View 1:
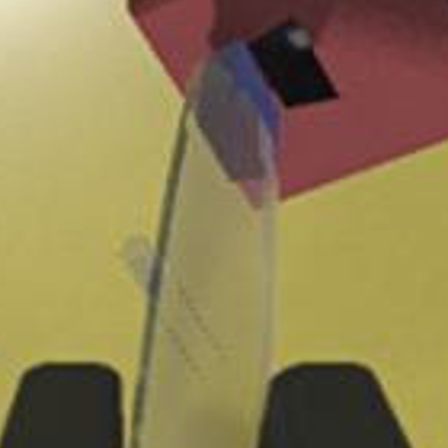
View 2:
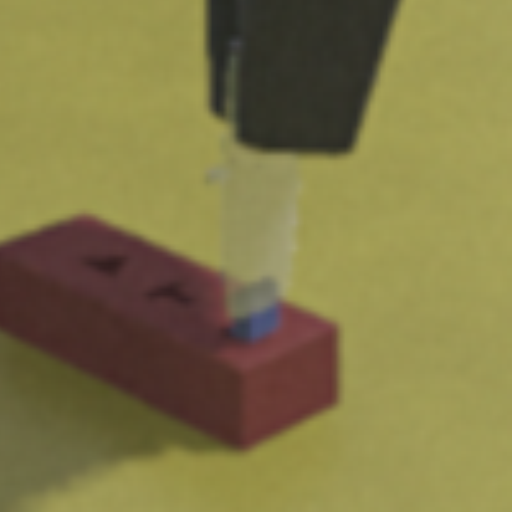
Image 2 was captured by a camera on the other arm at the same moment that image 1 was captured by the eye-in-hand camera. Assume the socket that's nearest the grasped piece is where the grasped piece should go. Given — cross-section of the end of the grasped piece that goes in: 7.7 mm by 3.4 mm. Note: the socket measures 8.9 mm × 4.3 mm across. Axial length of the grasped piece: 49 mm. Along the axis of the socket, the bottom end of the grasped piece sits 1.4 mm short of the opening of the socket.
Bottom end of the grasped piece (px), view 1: (240, 80)
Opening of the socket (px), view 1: (291, 67)
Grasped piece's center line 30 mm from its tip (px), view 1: (209, 363)
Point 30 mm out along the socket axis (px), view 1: (307, 346)
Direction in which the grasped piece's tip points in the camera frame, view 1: [0.16, -0.66, 0.73]
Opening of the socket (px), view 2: (247, 328)
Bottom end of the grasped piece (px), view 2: (256, 331)
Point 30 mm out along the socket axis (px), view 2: (246, 151)
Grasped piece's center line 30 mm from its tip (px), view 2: (262, 158)
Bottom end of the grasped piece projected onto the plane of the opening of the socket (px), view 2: (256, 338)
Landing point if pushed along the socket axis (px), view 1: (240, 70)
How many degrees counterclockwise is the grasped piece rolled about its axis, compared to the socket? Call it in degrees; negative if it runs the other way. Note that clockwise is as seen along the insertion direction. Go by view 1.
-1
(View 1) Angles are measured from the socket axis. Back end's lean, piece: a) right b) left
b
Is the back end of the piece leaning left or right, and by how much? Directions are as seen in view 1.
Left, 4°
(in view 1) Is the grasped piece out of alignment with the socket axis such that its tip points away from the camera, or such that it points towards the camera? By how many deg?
0°
